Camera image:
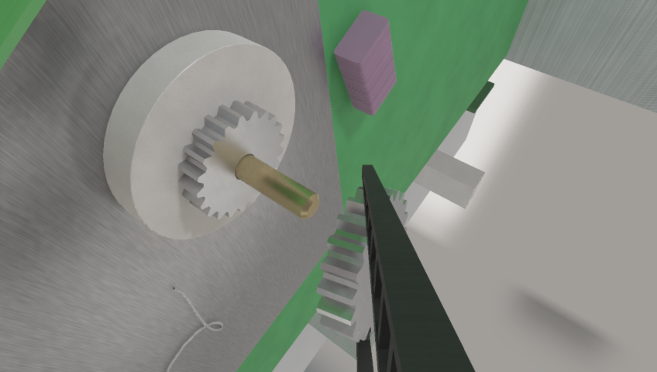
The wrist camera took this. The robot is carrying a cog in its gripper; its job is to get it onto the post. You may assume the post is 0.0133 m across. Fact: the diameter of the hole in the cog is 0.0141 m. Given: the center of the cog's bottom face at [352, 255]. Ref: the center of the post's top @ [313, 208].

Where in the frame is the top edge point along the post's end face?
[318, 200]
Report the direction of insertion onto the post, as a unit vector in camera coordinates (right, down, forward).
[-0.81, -0.47, 0.37]
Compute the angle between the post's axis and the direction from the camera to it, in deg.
68.3°
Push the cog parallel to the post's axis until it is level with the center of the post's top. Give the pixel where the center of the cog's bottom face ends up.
[296, 219]
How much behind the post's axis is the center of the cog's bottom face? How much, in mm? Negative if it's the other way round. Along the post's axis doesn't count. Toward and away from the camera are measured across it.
-9.5
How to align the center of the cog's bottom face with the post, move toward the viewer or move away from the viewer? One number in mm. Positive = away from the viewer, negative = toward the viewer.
9.5
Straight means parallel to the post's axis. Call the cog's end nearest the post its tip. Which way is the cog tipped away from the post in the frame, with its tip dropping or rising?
dropping
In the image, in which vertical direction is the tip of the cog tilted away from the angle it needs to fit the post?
Down
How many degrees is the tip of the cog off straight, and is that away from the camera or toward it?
5.7°, away from the camera
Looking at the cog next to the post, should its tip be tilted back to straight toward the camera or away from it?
Its tip should be tilted back toward the camera.
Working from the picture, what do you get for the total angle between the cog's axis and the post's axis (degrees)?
15.5°
